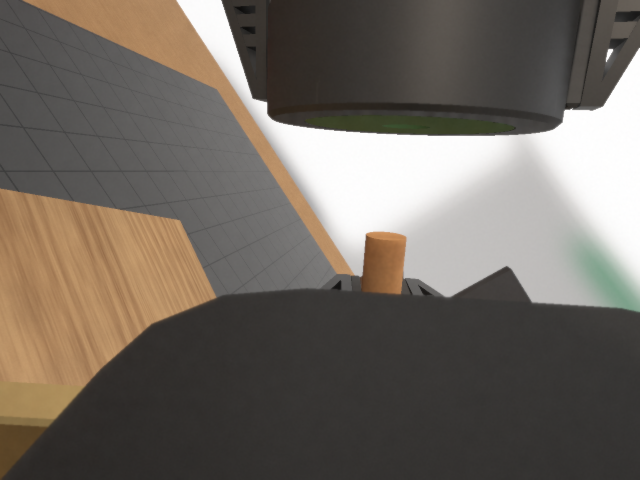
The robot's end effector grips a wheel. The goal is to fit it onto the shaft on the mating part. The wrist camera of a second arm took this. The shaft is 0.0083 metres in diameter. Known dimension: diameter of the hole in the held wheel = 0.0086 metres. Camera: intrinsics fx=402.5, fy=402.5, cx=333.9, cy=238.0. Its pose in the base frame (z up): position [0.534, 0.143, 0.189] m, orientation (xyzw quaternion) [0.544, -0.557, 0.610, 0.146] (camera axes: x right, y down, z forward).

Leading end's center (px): (405, 126)
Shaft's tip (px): (386, 235)
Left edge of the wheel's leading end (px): (273, 122)
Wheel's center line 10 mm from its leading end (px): (410, 68)
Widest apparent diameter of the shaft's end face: 41 px
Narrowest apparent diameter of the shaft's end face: 8 px
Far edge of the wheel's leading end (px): (403, 135)
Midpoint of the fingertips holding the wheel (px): (407, 104)
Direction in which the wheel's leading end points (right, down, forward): [-0.05, 0.98, 0.20]

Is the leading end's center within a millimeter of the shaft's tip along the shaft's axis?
No
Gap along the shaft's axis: 21.2 mm
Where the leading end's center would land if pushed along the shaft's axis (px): (394, 240)
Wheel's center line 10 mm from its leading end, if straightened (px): (411, 67)

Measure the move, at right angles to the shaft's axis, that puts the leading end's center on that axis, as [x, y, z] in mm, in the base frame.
[3.3, -2.7, -1.3]

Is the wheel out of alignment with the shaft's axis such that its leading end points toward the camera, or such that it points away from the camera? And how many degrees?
1° toward

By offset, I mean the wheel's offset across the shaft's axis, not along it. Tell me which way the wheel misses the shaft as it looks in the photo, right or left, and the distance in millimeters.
Right, 1.8 millimeters

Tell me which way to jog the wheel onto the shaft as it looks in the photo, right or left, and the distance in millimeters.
Left, 1.8 millimeters

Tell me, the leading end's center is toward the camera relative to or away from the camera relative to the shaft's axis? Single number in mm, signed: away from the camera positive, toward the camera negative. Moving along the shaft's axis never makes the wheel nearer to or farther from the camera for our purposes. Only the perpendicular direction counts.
-4.1

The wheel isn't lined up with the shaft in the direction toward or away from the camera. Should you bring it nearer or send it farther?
Farther

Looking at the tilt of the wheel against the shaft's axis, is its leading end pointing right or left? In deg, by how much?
1° right

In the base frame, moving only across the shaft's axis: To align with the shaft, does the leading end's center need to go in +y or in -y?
-y

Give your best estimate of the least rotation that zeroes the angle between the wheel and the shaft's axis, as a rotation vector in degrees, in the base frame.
[0, -1, 1]
